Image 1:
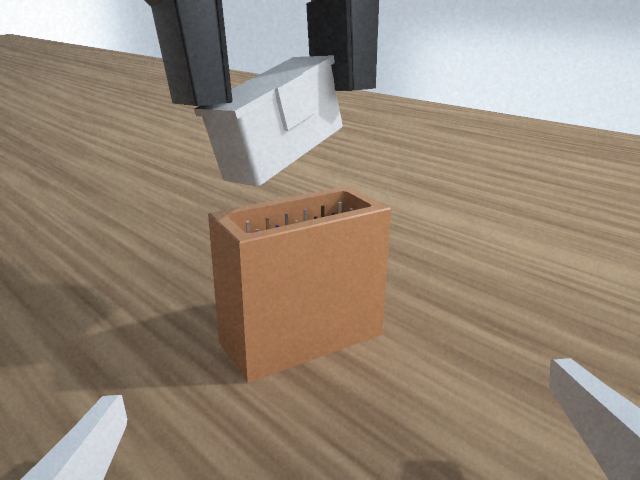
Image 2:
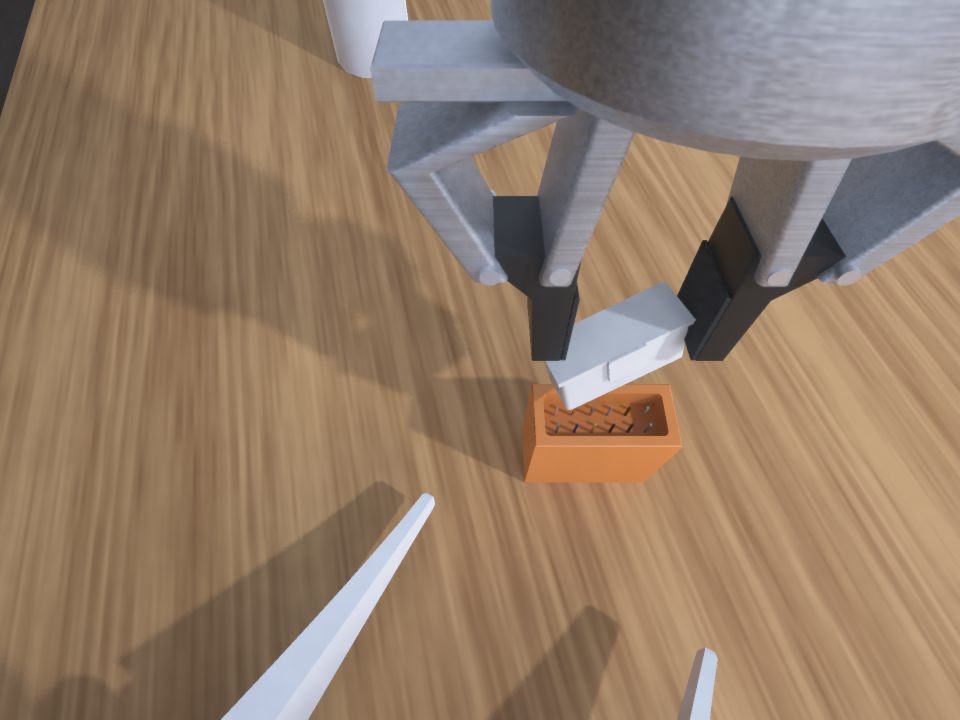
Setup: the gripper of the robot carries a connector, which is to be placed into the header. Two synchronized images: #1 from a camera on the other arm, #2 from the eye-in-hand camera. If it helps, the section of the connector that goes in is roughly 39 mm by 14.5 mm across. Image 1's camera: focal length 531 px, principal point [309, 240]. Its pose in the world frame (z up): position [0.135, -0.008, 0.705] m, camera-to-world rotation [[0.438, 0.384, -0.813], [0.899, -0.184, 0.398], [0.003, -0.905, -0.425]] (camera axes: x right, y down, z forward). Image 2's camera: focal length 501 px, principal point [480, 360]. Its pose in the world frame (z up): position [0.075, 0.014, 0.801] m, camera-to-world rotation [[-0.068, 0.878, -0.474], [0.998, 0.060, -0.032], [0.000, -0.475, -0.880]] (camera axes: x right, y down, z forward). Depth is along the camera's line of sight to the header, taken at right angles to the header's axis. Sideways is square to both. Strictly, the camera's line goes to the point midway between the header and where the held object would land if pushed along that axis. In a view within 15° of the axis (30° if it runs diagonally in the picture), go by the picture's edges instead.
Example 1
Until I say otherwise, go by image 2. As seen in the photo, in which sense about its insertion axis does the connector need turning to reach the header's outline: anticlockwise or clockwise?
clockwise

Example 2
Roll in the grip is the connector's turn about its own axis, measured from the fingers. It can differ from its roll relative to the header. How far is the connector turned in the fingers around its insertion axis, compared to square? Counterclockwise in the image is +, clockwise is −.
22°

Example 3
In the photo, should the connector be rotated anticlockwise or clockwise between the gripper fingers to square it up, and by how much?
It should be rotated 22° clockwise between the fingers.

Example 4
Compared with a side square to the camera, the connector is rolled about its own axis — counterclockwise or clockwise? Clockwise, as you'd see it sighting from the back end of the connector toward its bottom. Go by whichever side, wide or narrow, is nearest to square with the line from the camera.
Counterclockwise

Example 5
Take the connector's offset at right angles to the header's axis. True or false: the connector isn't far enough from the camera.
False

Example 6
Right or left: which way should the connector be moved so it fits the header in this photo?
right

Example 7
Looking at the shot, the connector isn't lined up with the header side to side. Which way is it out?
Left
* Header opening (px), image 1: [300, 210]
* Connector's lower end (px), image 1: [285, 152]
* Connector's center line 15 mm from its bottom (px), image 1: [272, 101]
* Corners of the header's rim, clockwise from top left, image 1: [224, 214], [345, 190], [373, 205], [246, 234]
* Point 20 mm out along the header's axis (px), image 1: [300, 139]
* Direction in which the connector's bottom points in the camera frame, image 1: [0.21, 0.83, 0.52]
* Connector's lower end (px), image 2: [613, 365]
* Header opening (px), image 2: [604, 414]
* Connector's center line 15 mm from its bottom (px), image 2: [613, 341]
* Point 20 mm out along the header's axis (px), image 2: [620, 388]
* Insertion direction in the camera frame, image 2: [0.00, 0.47, 0.88]
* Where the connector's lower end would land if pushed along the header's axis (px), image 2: [604, 384]
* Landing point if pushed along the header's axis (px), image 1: [286, 197]

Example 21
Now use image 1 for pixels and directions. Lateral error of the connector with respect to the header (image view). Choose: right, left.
Left

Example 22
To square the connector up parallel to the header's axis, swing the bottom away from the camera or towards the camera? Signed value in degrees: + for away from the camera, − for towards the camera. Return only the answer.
-6
